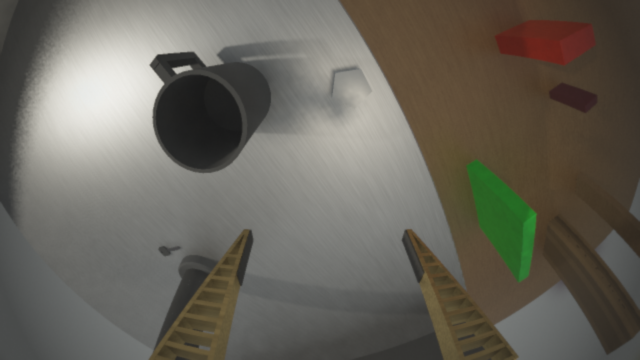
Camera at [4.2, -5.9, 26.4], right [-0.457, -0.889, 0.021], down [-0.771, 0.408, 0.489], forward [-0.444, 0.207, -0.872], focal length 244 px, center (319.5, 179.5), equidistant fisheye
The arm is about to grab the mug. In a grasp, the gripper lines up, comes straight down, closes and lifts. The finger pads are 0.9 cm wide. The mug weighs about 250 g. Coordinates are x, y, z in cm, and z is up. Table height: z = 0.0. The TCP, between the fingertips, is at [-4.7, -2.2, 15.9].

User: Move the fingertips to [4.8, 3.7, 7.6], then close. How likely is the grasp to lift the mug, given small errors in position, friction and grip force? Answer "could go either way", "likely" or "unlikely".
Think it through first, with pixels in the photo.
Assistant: Open fingertips: [165, 114] and [260, 108]
Their height above the table: 7.6 cm
Way in: clear.
The fingers overlap it by 2.6 cm from their tips.
Width at the pads: 8.0 cm
Once gripped, the pads press on it head-on.
Weight: about 250 g
Center of mass: [217, 102], 0.4 cm horizontally from the middle of where it's gripped
The pads can hold that.
Answer: likely
